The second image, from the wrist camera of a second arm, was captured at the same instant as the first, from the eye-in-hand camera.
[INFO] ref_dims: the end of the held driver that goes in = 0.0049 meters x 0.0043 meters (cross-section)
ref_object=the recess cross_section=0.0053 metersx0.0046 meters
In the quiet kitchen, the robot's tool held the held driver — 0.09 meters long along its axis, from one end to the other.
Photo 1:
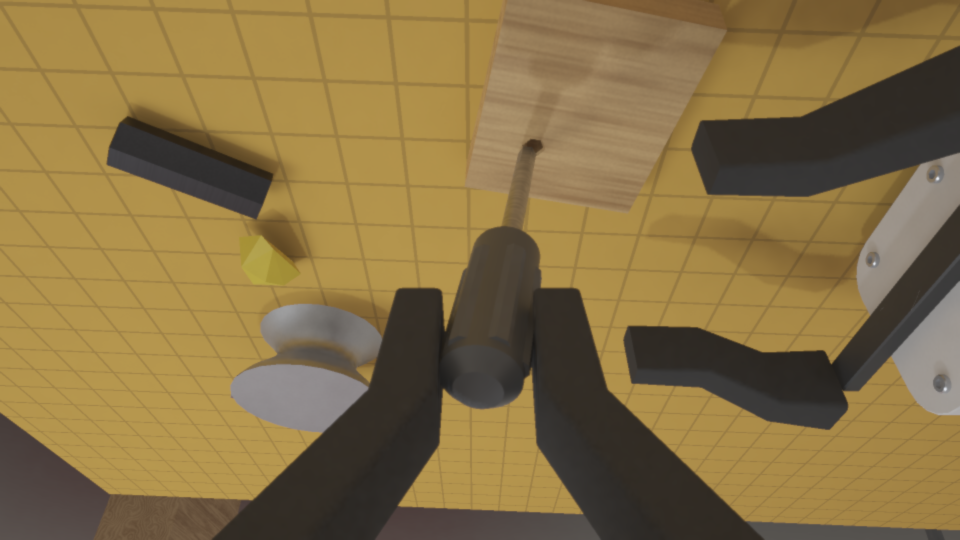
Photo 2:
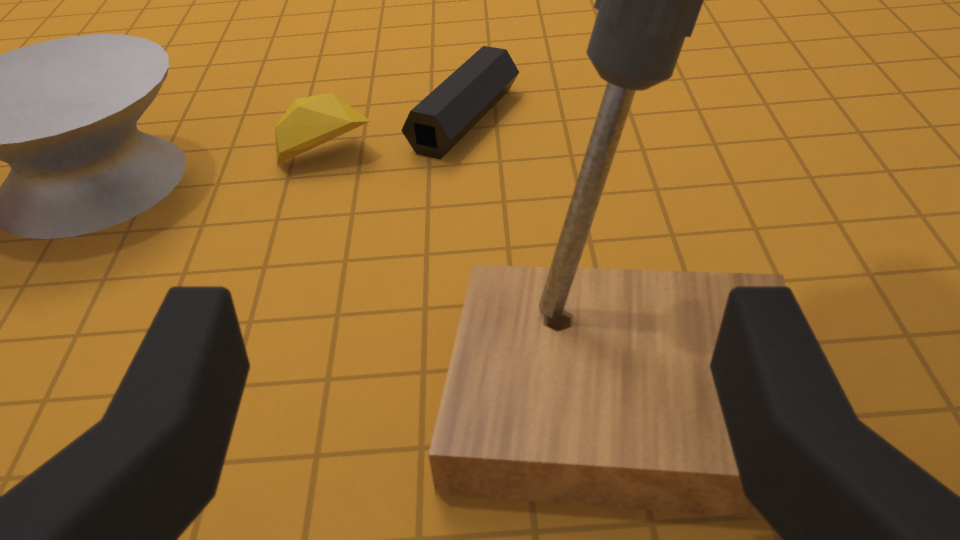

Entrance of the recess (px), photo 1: (533, 147)
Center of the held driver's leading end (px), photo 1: (527, 153)
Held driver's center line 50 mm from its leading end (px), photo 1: (506, 253)
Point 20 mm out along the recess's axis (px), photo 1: (534, 200)
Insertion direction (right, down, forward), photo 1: [0.04, -0.80, 0.61]
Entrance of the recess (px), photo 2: (558, 320)
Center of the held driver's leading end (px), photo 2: (549, 311)
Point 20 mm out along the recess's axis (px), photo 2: (556, 237)
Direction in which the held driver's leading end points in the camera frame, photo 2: [-0.21, 0.83, 0.52]
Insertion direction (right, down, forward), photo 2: [0.07, 0.78, 0.63]
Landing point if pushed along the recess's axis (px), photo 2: (549, 314)
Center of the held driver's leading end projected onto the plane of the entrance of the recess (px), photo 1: (527, 151)
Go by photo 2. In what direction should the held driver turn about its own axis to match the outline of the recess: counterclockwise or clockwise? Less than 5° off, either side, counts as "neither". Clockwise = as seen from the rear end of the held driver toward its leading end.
Clockwise
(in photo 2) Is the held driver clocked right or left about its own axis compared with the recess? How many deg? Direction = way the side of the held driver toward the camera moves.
Right, 11.1°
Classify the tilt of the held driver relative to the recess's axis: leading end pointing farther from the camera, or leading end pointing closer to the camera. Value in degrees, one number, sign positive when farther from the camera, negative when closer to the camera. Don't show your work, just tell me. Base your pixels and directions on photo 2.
-7.8
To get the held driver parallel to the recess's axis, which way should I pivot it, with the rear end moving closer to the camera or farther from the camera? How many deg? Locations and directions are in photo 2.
Closer, 7.8°
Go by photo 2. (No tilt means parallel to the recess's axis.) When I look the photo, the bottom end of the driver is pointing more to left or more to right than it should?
left
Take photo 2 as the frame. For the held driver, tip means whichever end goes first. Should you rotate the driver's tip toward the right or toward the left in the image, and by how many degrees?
Toward the right, 16.2°
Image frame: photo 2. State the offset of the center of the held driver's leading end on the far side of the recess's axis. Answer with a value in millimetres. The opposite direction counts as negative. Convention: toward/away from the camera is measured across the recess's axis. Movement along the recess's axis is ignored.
1.6
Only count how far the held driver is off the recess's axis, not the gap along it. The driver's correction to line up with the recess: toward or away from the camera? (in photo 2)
Toward
